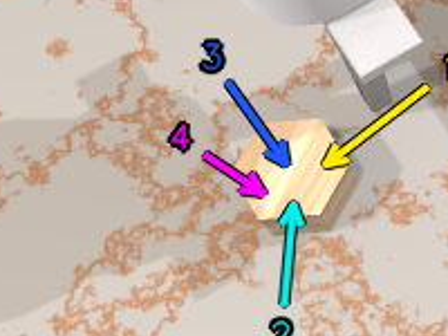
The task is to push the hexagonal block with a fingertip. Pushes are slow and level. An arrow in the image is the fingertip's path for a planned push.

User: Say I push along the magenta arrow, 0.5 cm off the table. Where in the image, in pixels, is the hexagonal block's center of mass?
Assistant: [296, 177]

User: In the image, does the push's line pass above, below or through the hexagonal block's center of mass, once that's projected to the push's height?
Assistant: Below it

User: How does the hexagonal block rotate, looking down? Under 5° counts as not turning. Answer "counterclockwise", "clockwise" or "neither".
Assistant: counterclockwise
